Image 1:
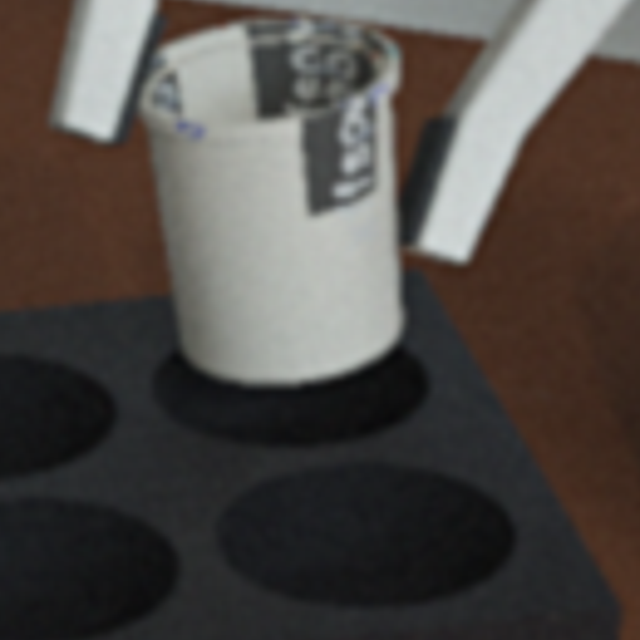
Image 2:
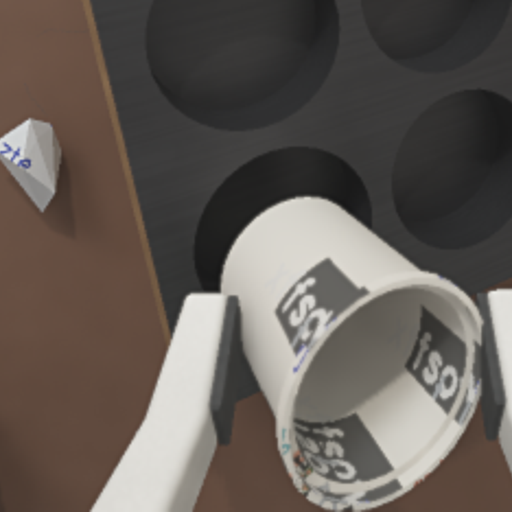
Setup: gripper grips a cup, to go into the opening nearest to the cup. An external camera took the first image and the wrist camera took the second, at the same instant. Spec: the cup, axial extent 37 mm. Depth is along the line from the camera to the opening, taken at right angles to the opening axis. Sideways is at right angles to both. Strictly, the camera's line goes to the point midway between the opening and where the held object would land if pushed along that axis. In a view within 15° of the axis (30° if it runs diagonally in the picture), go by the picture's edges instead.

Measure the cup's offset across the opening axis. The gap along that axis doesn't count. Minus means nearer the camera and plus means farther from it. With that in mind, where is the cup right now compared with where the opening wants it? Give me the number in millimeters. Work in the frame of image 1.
+4.3 mm
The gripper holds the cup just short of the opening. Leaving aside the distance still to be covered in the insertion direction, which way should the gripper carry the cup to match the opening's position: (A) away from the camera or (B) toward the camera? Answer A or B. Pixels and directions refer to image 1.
B
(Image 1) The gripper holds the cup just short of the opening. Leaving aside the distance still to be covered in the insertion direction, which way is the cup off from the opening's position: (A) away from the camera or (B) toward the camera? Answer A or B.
A
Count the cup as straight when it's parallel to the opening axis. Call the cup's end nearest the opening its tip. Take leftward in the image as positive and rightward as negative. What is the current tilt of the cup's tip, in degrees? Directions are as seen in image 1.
-6°
